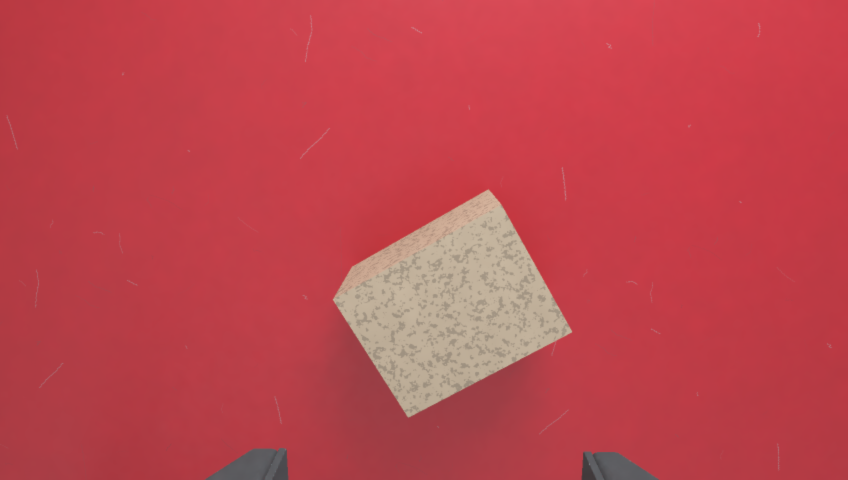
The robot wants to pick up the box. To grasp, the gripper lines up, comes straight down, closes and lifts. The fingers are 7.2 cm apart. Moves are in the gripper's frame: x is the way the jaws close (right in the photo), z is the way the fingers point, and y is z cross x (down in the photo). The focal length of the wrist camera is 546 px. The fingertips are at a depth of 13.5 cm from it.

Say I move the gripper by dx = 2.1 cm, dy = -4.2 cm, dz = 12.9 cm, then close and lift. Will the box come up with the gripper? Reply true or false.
false

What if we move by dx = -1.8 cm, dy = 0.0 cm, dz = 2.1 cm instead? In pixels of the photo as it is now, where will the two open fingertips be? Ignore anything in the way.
[247, 429] and [498, 432]

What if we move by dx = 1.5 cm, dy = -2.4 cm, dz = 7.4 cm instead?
[377, 295] and [572, 296]

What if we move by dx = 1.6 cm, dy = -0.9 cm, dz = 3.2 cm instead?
[368, 384] and [608, 386]

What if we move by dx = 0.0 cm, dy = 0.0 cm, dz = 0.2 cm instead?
[291, 471] and [578, 475]
